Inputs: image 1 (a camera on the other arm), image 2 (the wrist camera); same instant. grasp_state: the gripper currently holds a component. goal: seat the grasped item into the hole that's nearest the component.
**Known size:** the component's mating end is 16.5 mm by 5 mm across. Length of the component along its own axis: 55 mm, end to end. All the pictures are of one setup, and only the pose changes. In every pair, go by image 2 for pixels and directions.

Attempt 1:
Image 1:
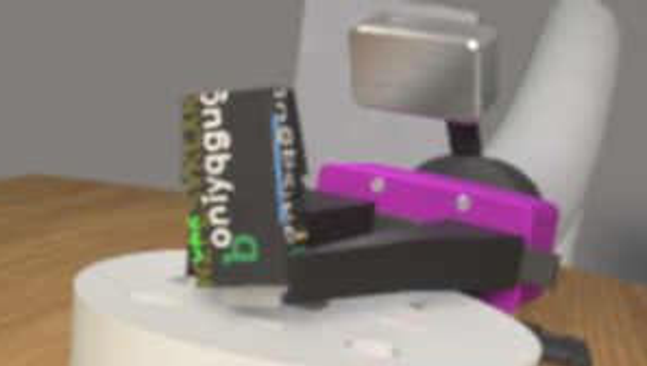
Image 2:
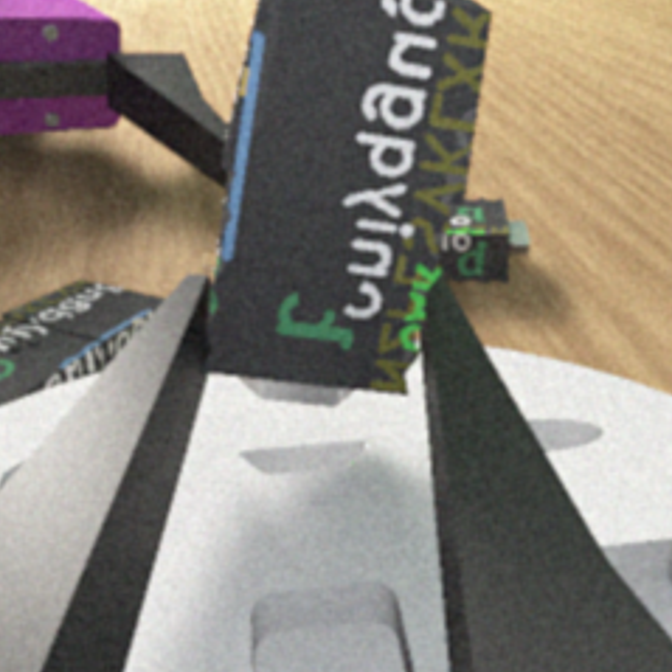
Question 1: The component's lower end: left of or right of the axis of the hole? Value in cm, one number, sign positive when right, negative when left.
-0.07
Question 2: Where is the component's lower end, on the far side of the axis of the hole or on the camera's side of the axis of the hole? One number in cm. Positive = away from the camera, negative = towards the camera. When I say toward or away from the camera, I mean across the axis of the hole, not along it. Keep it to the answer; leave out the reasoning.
0.64
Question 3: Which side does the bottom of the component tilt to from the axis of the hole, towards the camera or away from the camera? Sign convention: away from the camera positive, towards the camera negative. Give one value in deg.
-1
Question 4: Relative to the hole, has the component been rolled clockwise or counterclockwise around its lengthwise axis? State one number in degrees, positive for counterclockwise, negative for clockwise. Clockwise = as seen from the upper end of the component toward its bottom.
-2
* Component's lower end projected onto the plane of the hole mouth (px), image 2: (299, 430)
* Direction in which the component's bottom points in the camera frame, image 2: [-0.20, 0.91, 0.37]

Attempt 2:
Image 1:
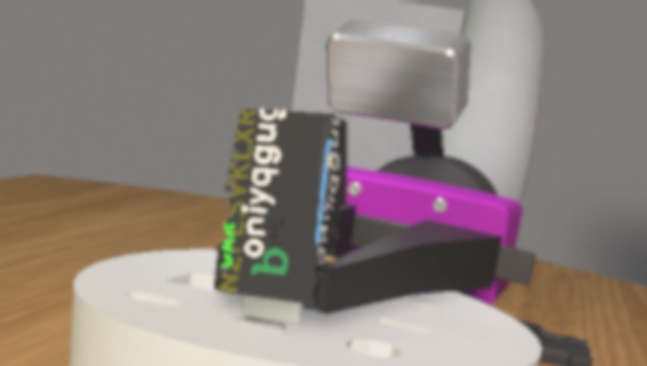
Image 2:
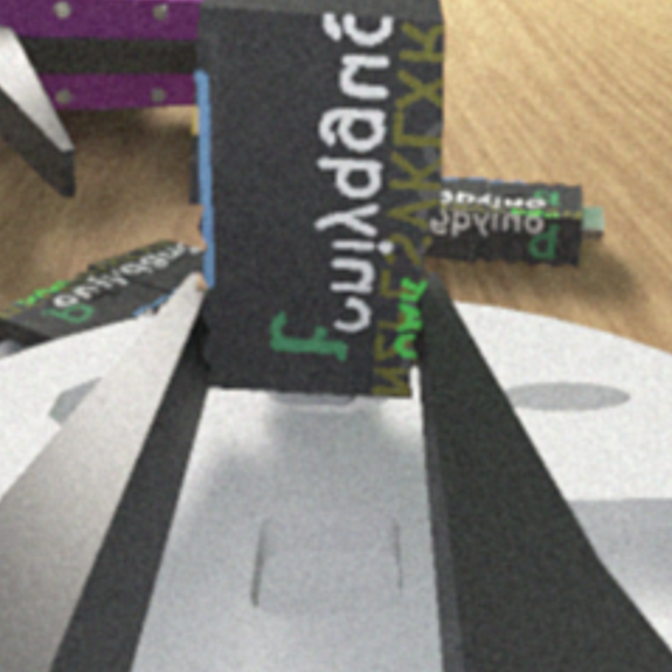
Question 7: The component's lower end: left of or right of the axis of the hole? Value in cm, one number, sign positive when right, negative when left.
-0.33
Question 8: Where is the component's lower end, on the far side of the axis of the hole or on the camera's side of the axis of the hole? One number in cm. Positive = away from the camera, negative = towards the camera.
-0.01
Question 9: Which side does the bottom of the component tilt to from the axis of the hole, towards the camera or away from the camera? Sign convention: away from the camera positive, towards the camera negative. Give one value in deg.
8
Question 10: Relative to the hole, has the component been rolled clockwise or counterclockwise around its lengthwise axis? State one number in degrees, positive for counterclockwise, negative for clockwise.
-1
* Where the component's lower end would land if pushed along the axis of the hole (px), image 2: (311, 401)
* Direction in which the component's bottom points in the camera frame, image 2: [-0.07, 0.85, 0.53]

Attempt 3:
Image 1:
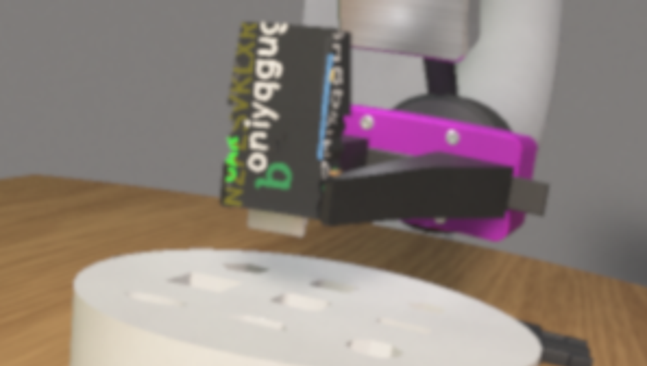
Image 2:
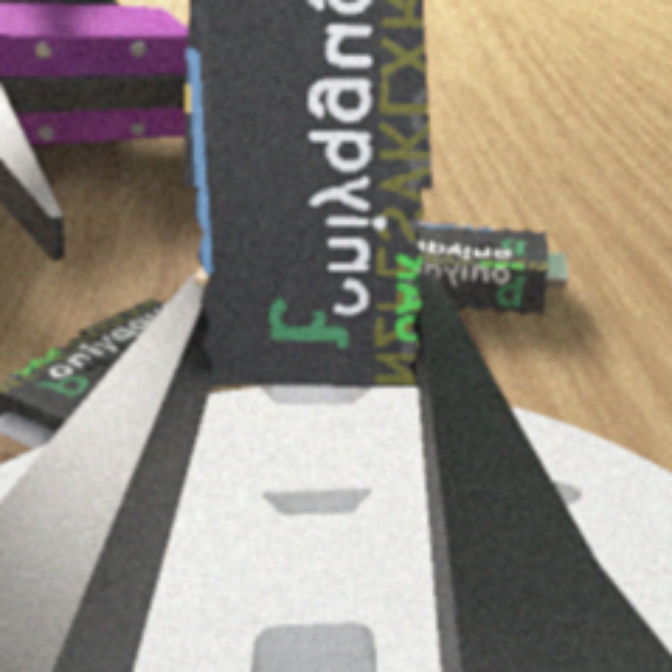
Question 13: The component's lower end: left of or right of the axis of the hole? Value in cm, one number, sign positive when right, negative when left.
0.03
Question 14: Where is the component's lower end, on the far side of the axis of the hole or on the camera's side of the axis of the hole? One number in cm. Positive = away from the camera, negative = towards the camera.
-0.66
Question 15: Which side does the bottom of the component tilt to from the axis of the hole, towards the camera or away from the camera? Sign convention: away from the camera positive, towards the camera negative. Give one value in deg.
-2
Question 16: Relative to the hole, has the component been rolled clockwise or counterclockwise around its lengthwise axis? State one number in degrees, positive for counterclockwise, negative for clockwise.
-2
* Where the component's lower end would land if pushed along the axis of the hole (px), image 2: (320, 531)
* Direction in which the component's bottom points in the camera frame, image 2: [-0.02, 0.91, 0.41]

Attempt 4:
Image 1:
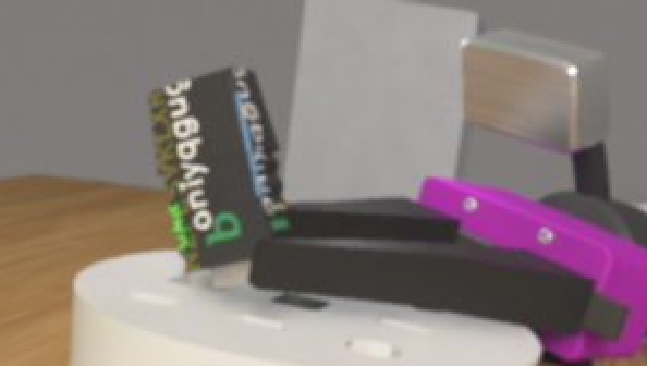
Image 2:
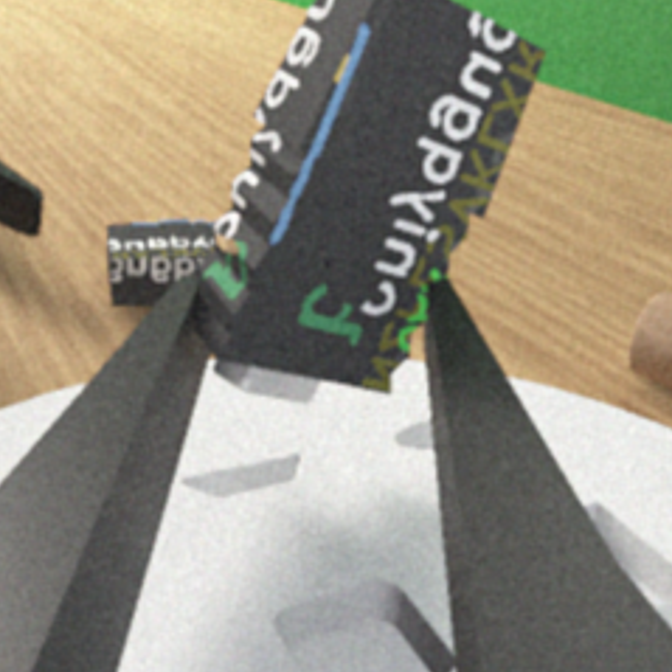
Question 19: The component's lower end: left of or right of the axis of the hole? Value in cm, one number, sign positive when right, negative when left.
0.21
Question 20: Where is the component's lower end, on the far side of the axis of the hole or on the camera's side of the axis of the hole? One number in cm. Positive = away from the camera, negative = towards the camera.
0.52
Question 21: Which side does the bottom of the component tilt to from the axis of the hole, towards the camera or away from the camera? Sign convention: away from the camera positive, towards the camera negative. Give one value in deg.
-7
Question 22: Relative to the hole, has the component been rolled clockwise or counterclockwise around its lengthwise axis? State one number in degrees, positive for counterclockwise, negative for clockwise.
-2
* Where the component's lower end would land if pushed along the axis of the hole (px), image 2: (266, 455)
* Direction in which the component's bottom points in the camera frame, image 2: [-0.41, 0.89, 0.19]
